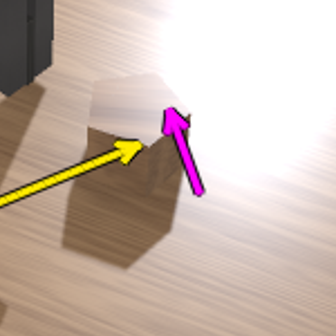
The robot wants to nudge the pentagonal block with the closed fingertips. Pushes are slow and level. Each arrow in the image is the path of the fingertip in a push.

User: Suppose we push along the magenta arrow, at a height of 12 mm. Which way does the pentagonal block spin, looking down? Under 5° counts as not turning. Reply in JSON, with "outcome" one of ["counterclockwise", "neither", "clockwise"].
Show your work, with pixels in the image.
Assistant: The push goes from [199, 191] to [170, 111].
In the image, it goes mostly up.
The center of mass is at [133, 133]. Projected to the push's height, it's at [133, 138].
The push's line passes right of the center of mass.
Pushing up, right of the center of mass, turns it counterclockwise.
Answer: {"outcome": "counterclockwise"}
